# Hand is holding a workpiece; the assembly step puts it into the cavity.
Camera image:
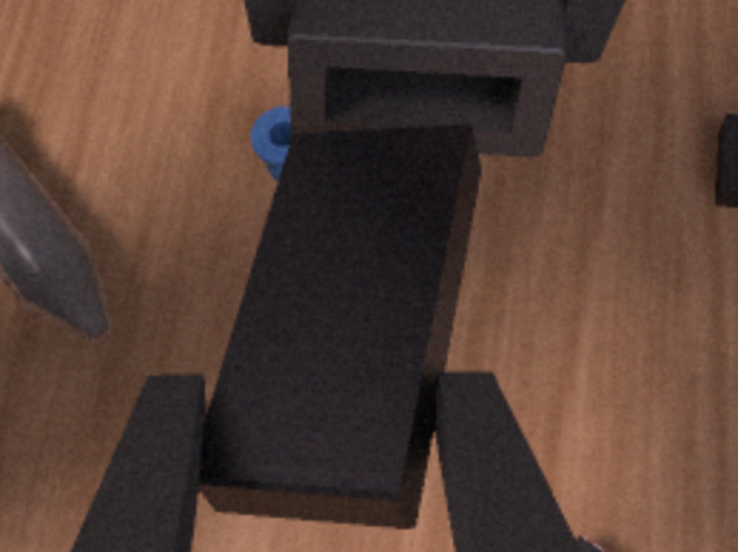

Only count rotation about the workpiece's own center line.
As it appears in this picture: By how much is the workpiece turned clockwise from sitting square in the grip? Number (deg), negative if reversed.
-16

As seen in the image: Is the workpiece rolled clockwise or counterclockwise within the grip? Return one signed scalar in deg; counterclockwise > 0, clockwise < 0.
16

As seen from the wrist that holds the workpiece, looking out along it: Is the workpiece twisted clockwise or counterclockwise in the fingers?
counterclockwise
